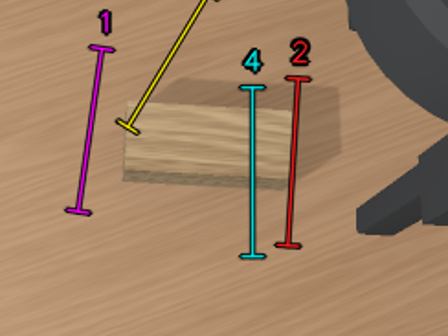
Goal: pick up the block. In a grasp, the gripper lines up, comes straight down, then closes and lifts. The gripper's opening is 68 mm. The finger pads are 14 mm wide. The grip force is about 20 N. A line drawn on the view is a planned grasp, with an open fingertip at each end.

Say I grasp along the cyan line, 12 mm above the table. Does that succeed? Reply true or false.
true
